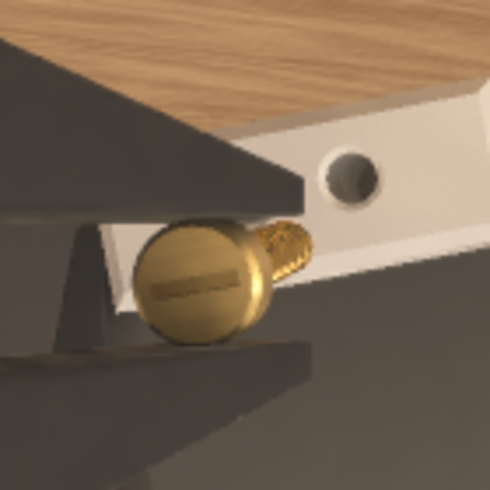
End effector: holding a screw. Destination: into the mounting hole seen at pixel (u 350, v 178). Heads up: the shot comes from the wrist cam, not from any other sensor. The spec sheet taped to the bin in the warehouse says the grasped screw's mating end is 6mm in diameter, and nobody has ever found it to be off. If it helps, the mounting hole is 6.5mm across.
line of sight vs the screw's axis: 12.4°
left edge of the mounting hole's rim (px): (324, 178)
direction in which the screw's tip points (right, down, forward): [0.04, -0.10, 0.99]
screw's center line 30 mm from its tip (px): (221, 274)
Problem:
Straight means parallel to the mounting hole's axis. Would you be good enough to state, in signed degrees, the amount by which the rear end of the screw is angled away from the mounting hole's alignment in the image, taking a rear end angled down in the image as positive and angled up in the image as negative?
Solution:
+5.2°
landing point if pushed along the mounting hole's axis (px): (336, 248)
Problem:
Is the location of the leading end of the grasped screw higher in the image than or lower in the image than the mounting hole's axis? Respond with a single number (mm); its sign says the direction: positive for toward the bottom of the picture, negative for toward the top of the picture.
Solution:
8.8
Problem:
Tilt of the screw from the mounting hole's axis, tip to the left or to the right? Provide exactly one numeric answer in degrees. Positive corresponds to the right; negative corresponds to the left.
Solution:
-0.4
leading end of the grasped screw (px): (287, 246)
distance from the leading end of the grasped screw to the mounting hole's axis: 9.0 mm
